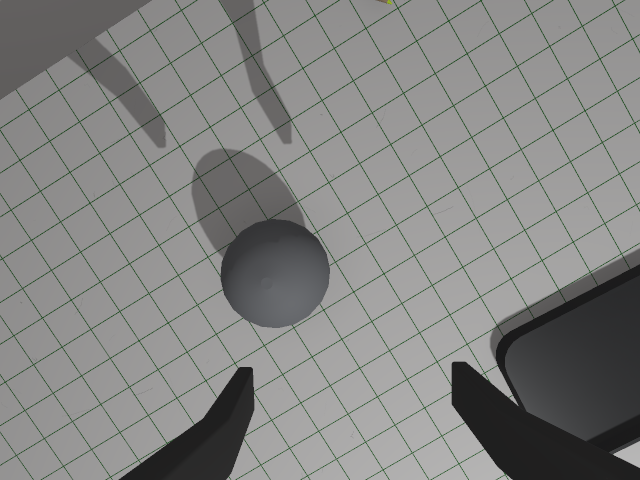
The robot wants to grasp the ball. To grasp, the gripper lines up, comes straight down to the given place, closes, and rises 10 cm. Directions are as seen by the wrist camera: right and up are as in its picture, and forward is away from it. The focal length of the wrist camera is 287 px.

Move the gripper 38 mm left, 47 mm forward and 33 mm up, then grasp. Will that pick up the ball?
No
